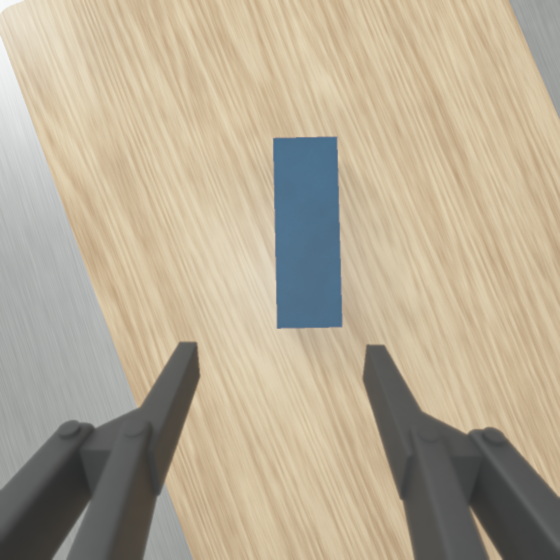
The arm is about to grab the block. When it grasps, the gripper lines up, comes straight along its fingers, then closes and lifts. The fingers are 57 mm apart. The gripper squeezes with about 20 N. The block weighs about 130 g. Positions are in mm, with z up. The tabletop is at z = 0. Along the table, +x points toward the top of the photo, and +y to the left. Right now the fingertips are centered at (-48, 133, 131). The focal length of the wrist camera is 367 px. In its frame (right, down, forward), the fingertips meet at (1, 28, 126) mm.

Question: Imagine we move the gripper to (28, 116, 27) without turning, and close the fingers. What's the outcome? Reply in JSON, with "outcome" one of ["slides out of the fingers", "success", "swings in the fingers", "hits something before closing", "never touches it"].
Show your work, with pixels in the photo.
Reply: Open fingertips: (262, 210) and (352, 211)
Their height above the table: 27 mm
Way in: clear.
The fingers overlap it by 5 mm from their tips.
Width at the pads: 40 mm
Once gripped, the pads press on it head-on.
Weight: about 130 g
Center of mass: (305, 235)
The pads can hold that.
Answer: {"outcome": "success"}

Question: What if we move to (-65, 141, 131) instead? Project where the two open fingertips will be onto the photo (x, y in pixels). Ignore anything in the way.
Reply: (176, 409) and (342, 412)

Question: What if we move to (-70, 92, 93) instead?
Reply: (309, 394) and (437, 396)

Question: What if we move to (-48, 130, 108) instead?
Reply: (219, 349) and (359, 351)

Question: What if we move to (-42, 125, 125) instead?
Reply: (225, 341) and (383, 343)
